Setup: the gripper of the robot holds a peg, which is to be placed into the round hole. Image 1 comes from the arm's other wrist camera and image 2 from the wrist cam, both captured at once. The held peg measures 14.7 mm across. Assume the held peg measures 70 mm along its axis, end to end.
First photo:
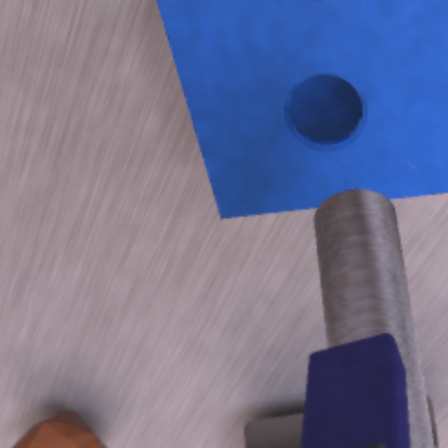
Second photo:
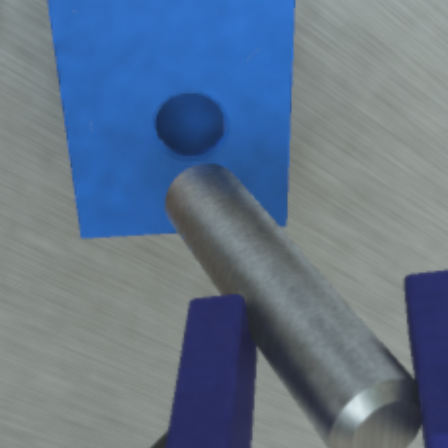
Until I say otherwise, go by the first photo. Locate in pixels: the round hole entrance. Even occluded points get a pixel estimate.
[326, 113]
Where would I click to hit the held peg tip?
[353, 210]
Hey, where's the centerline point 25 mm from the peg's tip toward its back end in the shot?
[369, 328]
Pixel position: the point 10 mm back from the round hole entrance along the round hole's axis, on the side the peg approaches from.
[326, 138]
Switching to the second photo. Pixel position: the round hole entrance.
[190, 127]
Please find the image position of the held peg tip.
[199, 195]
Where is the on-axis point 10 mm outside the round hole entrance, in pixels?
[194, 148]
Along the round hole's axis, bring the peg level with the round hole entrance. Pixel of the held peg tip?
[184, 108]
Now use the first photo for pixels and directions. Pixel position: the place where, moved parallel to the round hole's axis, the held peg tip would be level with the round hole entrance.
[347, 105]
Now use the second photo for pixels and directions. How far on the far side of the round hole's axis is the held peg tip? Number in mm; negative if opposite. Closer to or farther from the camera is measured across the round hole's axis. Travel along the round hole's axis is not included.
-4.7
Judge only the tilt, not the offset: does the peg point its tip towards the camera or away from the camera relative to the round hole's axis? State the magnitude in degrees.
Away, 0.4°
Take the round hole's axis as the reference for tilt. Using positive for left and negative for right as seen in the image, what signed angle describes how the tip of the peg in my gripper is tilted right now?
15.3°
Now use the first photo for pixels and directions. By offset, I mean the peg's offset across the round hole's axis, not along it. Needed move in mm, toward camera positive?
-1.7 mm
